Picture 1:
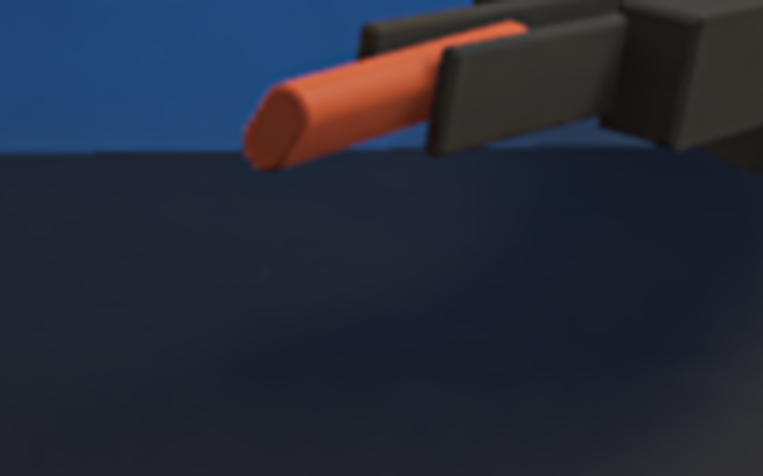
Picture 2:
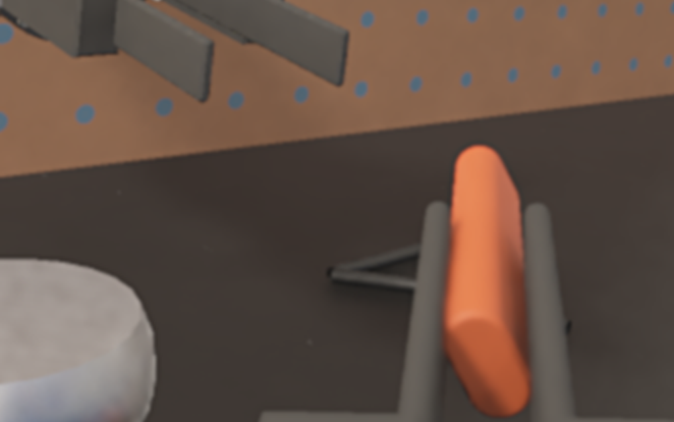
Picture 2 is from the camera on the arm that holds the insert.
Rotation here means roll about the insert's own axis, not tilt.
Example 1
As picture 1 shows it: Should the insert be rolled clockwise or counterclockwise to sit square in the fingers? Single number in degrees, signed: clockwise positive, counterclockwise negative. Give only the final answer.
-27
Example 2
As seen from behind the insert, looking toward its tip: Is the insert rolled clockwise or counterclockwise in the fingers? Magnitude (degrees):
27° counterclockwise
